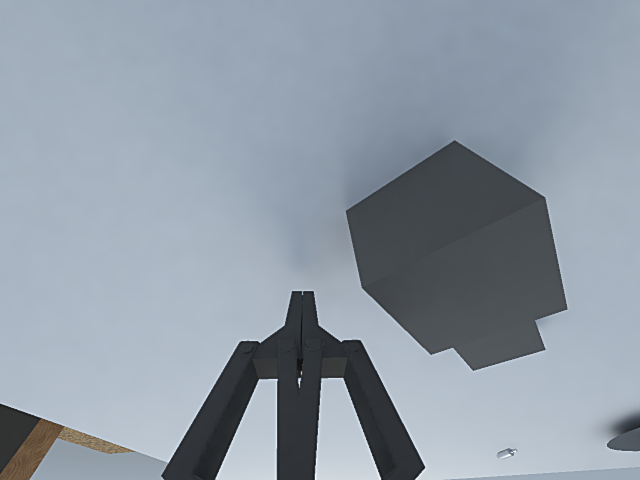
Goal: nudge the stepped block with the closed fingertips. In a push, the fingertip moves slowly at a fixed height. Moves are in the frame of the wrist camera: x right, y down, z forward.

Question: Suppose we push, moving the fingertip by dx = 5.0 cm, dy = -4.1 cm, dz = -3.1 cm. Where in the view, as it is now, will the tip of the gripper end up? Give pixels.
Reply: [431, 214]

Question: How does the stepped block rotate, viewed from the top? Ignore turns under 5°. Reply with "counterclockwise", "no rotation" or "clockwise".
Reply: clockwise

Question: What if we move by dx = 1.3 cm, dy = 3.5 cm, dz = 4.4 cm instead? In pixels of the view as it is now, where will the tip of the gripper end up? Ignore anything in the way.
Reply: [326, 336]

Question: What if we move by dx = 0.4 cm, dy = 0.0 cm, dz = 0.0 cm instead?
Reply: [311, 302]
